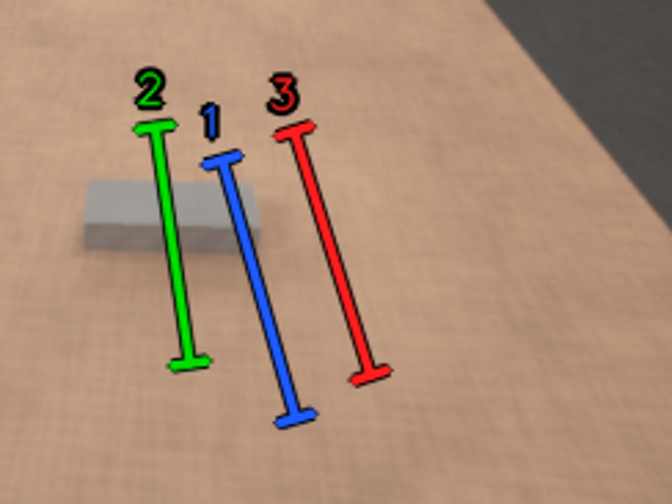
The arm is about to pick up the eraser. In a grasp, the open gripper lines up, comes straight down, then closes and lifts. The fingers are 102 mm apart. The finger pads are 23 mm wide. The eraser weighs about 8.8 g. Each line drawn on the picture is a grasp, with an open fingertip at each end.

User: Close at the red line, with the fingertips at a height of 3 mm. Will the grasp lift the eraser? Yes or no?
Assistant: No
